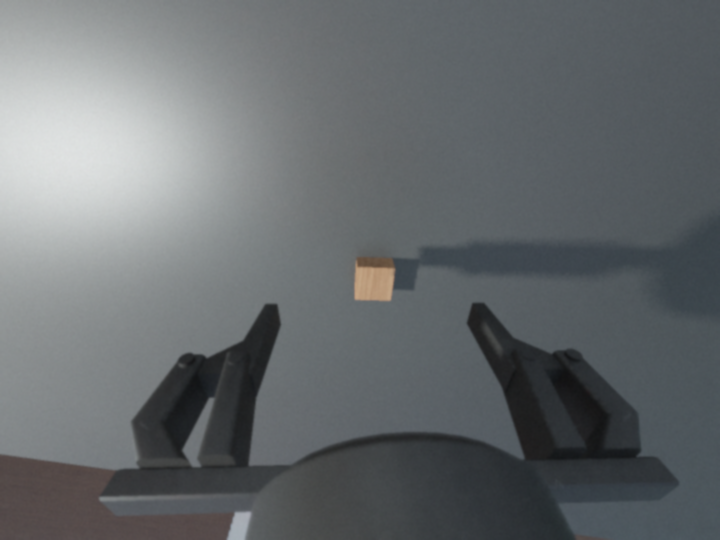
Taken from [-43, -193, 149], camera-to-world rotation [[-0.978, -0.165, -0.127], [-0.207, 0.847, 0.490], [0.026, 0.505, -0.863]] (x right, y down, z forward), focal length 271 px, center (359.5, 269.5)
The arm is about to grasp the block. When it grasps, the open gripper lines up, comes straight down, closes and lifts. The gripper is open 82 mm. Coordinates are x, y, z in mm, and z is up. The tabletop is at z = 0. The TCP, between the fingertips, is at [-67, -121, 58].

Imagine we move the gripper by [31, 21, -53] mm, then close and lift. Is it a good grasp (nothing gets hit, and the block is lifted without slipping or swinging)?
No

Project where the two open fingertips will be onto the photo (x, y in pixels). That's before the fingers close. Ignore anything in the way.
[246, 277] and [378, 277]

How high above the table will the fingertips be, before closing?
5 mm
